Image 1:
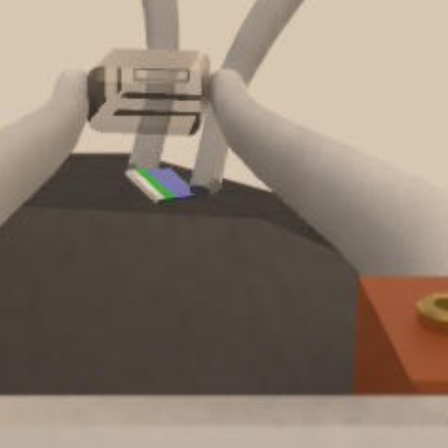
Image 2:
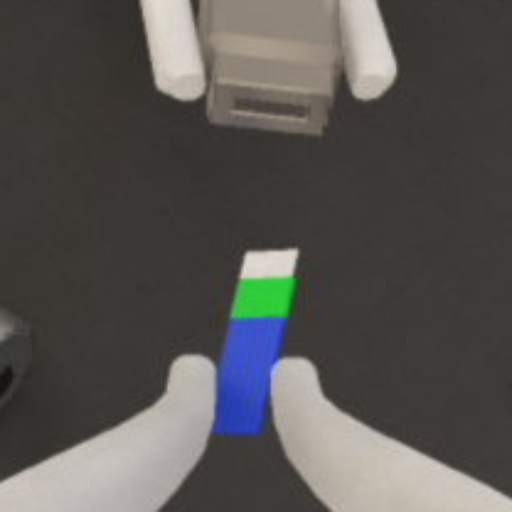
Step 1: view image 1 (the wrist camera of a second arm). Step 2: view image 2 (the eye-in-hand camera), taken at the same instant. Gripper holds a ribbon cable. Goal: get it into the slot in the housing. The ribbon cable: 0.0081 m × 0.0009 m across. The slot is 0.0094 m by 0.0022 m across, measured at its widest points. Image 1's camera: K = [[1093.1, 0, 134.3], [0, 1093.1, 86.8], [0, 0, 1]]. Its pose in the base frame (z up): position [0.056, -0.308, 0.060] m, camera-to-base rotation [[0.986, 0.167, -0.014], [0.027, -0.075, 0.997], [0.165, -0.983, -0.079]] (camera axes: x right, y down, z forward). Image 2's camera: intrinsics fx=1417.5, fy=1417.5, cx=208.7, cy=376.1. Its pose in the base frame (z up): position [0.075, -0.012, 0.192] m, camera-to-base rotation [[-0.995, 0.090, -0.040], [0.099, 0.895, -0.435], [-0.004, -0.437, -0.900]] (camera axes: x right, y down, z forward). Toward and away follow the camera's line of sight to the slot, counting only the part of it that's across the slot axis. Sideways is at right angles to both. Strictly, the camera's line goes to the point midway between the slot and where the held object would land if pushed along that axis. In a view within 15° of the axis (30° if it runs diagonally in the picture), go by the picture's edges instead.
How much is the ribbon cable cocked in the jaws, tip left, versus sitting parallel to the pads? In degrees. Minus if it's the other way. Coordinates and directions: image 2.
-12
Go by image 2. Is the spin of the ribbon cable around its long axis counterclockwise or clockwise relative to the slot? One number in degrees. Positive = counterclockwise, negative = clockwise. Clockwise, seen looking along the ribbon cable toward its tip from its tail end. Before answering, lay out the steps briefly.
Across its tip, its midline runs from [247, 254] to [299, 251]
Matched to the slot, that would run from [244, 245] to [302, 260]
So it's rolled about 37° counterclockwise
Answer: +37
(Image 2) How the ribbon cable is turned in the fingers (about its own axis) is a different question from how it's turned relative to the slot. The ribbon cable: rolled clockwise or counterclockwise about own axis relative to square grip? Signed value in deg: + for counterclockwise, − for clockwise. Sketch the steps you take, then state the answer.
Across its tip, its midline runs from [247, 254] to [299, 251]
Square in the fingers, that would run from [244, 247] to [302, 259]
So it's rolled about 30° counterclockwise
Answer: +30
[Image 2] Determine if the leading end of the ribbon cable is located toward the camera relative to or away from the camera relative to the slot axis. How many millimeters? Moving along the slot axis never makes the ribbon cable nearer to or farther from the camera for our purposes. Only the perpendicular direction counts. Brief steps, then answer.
Image 2: tip at [273, 253], slot at [270, 109]
Image 1: tip at [141, 186], slot at [163, 71]
Let g be the gap along the axis, d the offset away from image 2's camera, and s the offset to the right in image 2
s ≈ 0.0 mm
In image 2 it looks 19.1 mm out along the axis: 0.69 g + 0.72 d = 19.1
In image 1 it looks -19.7 mm out along the axis: 0.25 g - 0.9 d - 0.35 s = -19.7
Solving: g = 3.8 mm, d = 22.9 mm
Answer: 22.9 mm away
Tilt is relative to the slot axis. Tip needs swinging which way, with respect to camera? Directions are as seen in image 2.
Away from the camera.
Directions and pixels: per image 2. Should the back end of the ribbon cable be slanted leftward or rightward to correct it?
It should be slanted rightward.
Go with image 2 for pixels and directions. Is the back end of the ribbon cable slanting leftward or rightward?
It slants leftward.
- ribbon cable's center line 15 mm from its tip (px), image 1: [166, 184]
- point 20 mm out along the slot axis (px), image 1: [177, 50]
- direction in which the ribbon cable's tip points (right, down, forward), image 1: [-0.33, -0.05, -0.94]
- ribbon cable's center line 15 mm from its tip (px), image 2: [249, 352]
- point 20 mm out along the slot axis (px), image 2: [272, 231]
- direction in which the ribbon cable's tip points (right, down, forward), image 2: [0.23, -0.91, 0.36]
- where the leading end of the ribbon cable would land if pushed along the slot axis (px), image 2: [273, 232]
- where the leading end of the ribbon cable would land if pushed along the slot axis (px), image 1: [138, 192]
